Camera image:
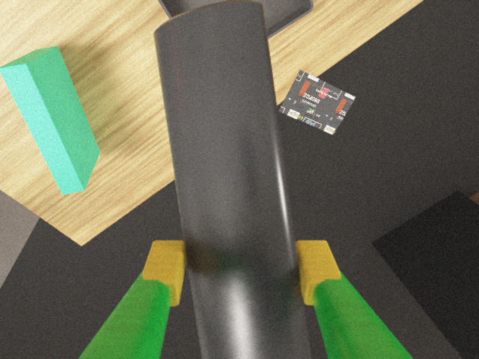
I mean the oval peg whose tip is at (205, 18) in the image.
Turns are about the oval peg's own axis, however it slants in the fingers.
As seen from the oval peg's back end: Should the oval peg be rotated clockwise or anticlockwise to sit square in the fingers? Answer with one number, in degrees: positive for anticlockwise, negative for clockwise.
-20
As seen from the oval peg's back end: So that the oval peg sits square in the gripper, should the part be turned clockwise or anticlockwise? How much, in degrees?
20° clockwise
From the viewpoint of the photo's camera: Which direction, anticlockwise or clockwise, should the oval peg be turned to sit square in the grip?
Clockwise
